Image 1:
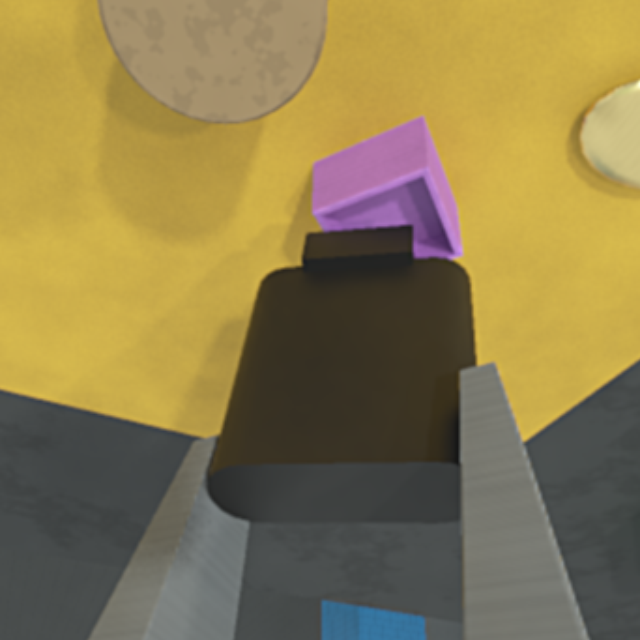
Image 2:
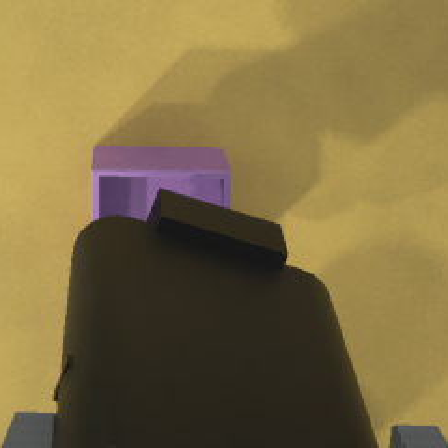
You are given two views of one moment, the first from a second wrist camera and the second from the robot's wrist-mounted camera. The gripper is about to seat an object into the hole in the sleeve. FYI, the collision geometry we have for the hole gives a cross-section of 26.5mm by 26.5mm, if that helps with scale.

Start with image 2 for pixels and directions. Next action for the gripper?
Tilt the object's back end 11° toward the camera, pivoting on its tip. Roll it 17° counterclockwise, as seen from its back end. Move the object 7 mm left and 1 mm toward the camera. Then push it straight in.
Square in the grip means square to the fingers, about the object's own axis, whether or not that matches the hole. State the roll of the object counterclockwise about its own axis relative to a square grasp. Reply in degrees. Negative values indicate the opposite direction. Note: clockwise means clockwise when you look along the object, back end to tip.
-17
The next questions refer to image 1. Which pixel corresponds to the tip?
(363, 271)
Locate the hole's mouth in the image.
(390, 235)
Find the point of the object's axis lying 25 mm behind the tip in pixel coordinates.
(357, 335)
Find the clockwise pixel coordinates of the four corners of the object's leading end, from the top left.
(309, 232), (410, 224), (413, 308), (322, 313)
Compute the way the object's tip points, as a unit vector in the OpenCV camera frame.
[0.11, -0.77, 0.63]
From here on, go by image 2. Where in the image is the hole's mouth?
(160, 238)
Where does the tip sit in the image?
(198, 255)
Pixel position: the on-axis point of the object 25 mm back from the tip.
(207, 331)
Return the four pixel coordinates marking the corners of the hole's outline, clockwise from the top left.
(99, 176), (224, 179), (221, 300), (97, 296)
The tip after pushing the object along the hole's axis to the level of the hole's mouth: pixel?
(195, 239)
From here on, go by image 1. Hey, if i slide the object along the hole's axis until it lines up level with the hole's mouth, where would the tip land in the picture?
(363, 245)
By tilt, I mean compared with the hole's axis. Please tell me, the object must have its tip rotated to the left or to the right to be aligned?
To the left.
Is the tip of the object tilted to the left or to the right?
The tip is tilted to the right.
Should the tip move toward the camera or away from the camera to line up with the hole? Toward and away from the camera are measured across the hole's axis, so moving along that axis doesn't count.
Toward
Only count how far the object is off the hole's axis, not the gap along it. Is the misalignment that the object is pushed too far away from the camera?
Yes
